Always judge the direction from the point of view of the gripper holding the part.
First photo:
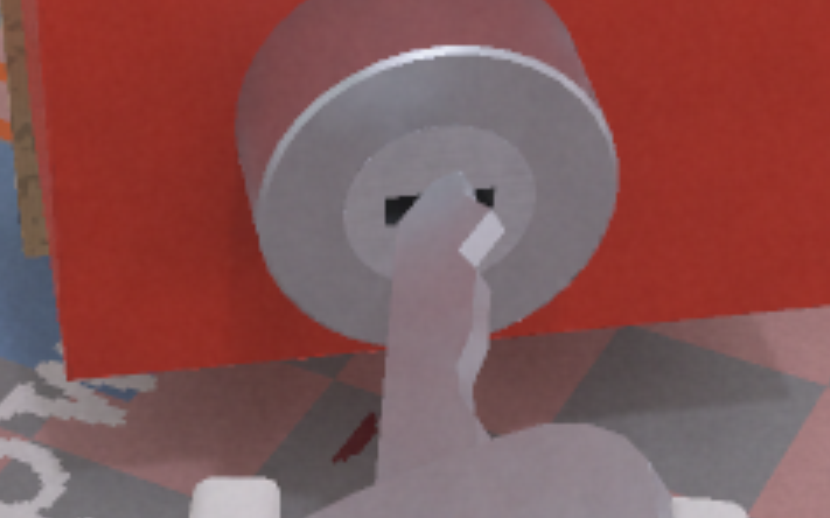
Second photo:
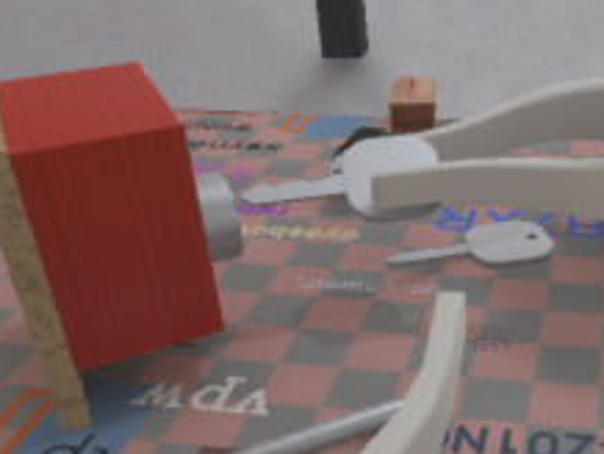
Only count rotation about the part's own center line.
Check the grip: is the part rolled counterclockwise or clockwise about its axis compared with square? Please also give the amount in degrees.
31° counterclockwise
